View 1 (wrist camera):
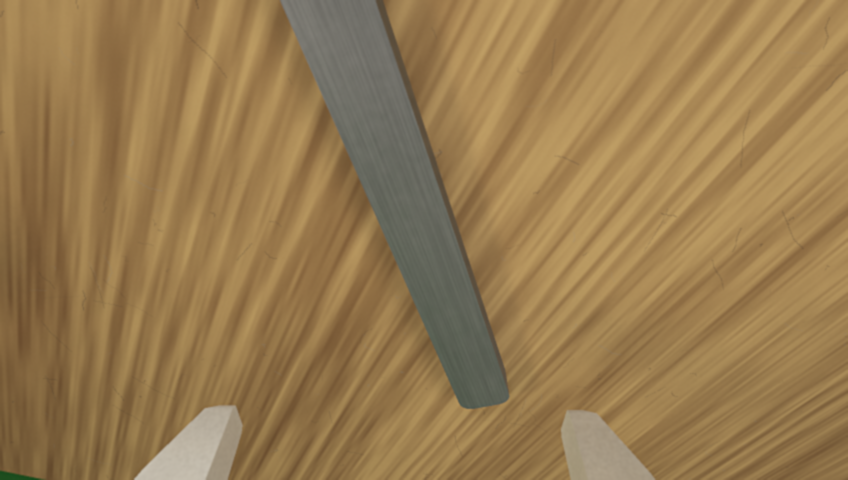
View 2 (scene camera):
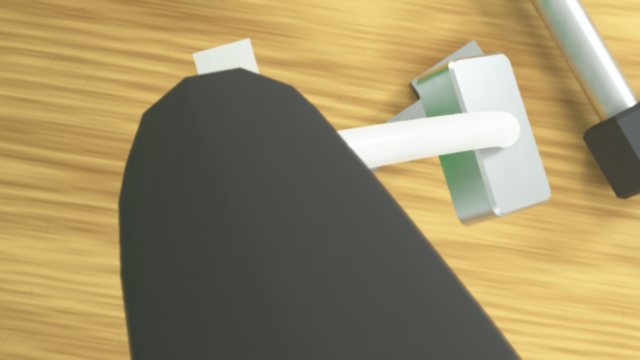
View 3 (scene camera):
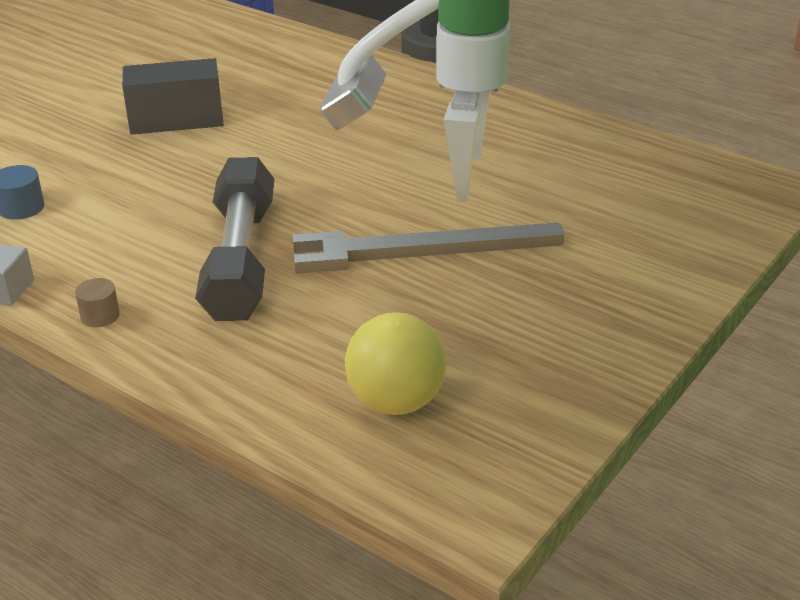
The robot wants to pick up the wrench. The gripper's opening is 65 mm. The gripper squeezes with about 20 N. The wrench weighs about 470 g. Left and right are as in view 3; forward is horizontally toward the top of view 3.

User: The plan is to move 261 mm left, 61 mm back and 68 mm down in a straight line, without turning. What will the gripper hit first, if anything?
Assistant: The dumbbell
